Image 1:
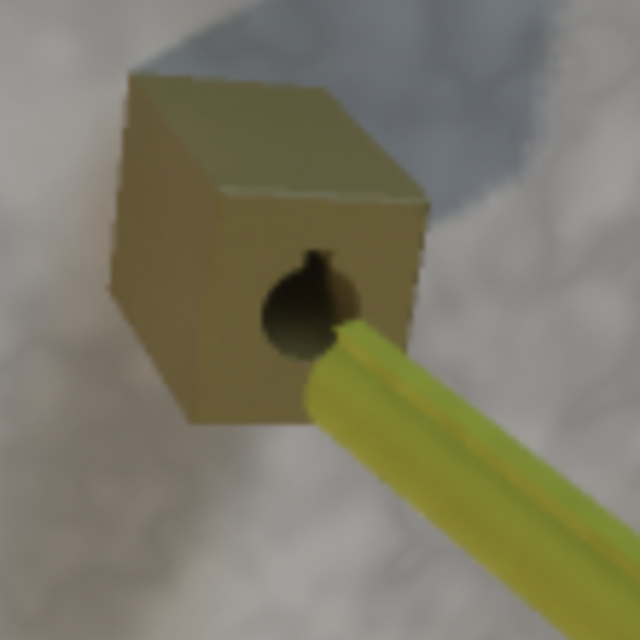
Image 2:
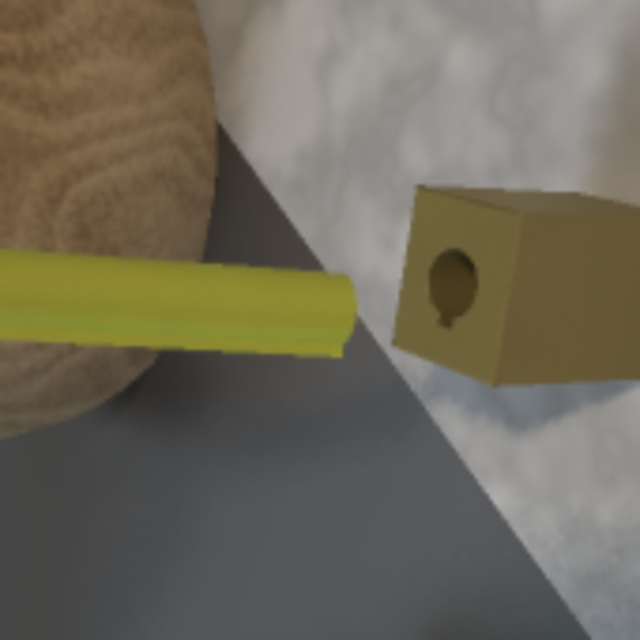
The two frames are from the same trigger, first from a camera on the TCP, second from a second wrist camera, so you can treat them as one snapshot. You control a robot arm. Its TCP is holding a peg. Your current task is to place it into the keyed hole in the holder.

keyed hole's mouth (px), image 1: (311, 314)
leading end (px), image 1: (352, 385)
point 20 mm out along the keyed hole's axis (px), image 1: (388, 414)
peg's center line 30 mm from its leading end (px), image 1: (577, 568)
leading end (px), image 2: (339, 309)
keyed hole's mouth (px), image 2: (451, 282)
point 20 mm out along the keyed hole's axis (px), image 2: (324, 282)
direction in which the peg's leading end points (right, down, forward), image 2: [0.94, 0.06, 0.33]
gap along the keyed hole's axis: 0.0199 m
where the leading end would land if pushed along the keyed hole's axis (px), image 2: (467, 307)
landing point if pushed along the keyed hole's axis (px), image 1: (277, 287)
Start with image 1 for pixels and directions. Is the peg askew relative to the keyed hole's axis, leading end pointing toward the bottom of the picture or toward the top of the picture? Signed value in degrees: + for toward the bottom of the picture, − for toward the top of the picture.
-4
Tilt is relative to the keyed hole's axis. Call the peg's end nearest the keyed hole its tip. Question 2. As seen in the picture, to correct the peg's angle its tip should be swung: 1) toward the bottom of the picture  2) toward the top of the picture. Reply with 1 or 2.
1
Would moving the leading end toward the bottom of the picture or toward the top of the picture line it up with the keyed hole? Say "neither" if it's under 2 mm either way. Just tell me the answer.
down
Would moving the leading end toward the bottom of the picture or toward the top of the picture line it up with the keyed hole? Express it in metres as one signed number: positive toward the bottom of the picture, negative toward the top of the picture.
0.0030
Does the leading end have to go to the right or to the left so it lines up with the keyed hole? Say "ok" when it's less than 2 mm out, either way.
right
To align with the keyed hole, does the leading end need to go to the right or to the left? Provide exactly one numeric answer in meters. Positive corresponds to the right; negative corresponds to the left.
0.0027
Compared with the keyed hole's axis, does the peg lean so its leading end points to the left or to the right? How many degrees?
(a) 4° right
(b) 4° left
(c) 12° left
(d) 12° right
c
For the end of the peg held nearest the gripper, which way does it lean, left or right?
right
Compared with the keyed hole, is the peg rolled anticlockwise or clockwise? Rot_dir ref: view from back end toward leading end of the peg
anticlockwise
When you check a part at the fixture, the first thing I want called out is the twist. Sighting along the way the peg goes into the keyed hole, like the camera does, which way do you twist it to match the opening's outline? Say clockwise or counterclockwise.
clockwise
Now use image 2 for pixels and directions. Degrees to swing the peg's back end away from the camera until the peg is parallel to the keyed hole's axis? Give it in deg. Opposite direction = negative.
-12
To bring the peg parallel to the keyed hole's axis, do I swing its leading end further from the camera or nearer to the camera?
further
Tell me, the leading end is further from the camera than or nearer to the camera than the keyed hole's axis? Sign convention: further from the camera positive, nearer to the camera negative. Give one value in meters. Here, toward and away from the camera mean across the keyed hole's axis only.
-0.0027
